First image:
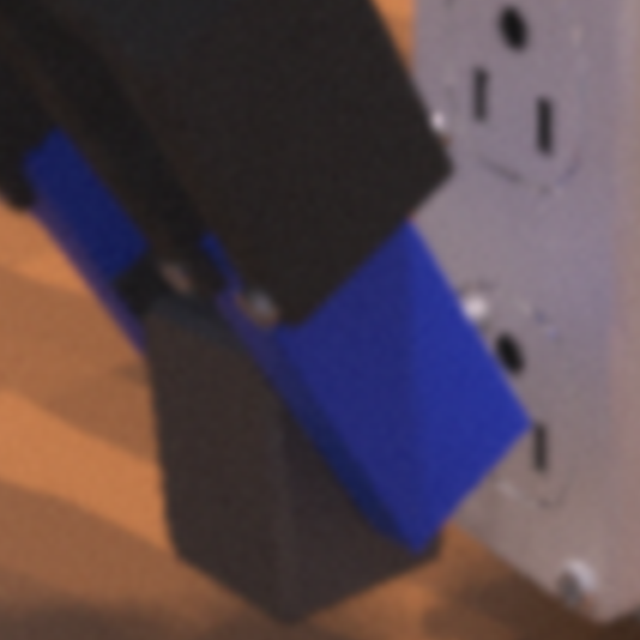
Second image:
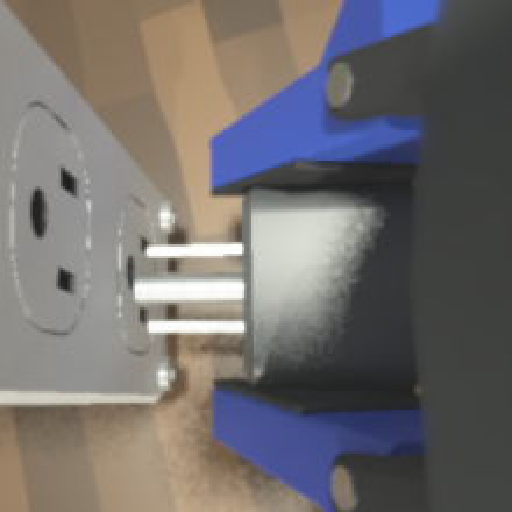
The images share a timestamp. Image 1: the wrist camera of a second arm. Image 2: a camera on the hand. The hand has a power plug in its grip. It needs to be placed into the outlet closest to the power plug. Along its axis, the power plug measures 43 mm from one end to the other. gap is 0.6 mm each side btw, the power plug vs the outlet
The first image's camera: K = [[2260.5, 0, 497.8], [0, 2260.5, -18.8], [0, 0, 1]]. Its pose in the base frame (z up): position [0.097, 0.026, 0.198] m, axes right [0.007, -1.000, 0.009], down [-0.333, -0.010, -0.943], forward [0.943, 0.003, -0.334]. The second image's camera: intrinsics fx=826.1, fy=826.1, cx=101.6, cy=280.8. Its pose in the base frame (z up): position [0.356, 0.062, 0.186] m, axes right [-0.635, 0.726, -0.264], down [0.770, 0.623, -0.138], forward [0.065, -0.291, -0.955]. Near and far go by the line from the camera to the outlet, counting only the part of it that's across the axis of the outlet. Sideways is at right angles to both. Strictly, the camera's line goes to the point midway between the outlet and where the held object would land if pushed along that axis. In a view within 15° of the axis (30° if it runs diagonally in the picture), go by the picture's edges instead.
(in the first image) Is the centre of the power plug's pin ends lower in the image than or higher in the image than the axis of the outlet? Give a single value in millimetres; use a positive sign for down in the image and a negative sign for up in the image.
-5.6

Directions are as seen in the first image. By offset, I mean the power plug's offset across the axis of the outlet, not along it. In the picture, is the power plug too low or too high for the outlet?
It's too high in the picture.
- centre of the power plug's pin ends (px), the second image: (143, 289)
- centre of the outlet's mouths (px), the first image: (509, 394)
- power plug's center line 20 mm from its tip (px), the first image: (362, 404)
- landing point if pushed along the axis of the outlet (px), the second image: (132, 289)
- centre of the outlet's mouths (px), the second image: (138, 277)

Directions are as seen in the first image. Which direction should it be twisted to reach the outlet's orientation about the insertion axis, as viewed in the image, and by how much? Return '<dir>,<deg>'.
clockwise,7.6

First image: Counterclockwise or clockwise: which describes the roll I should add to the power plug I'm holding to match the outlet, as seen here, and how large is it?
Clockwise, 7.6°.
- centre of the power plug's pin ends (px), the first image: (485, 357)
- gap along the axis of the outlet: 1.9 mm

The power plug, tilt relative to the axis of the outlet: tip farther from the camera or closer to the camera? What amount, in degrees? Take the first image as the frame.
0.4 deg farther
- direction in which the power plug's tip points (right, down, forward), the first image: [0.77, -0.20, 0.61]
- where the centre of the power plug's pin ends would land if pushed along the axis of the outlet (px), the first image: (496, 353)
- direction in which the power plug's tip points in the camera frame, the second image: [-0.96, 0.02, 0.27]
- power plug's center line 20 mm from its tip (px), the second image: (264, 287)
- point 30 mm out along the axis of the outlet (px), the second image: (316, 274)

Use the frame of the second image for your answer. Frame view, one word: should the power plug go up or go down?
up

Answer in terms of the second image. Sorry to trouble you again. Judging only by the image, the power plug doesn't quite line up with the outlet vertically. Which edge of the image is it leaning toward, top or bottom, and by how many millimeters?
Bottom, 2.1 mm
